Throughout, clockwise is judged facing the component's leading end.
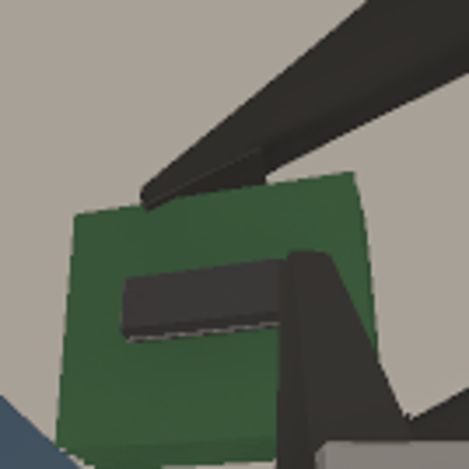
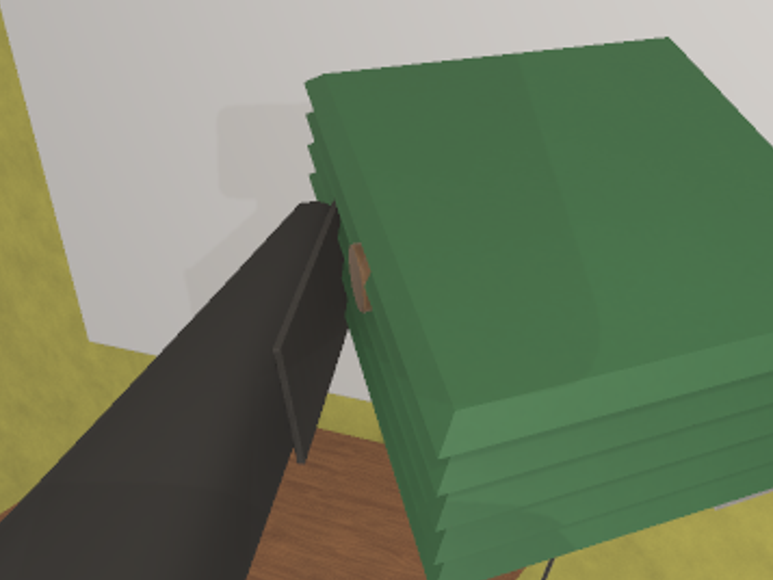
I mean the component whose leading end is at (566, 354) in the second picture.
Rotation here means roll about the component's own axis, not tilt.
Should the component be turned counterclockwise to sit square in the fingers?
Yes
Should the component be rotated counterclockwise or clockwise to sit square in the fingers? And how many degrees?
Counterclockwise, 23°
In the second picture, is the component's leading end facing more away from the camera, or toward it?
Away
